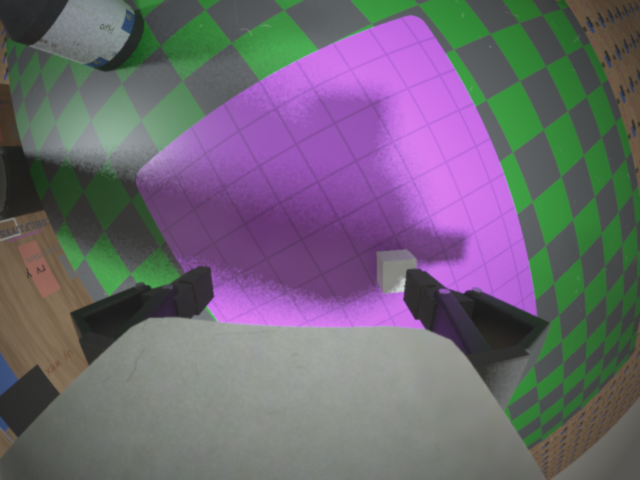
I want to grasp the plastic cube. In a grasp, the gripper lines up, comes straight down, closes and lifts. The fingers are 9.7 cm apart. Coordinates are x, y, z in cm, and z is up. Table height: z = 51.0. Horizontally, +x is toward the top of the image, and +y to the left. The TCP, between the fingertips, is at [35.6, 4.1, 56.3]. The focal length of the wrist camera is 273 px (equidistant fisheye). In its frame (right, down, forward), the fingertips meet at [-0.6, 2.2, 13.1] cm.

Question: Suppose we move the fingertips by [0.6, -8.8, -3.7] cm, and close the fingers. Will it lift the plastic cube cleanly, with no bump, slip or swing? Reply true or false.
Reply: false

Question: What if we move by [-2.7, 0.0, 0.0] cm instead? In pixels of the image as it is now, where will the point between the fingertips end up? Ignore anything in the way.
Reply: [307, 332]

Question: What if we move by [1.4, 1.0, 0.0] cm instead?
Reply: [285, 258]

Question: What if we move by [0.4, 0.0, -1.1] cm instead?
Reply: [307, 269]

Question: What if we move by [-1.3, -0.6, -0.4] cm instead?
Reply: [318, 305]

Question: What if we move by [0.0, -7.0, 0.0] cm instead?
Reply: [443, 283]

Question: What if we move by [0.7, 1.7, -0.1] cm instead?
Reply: [271, 270]

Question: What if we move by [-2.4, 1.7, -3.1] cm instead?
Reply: [283, 301]
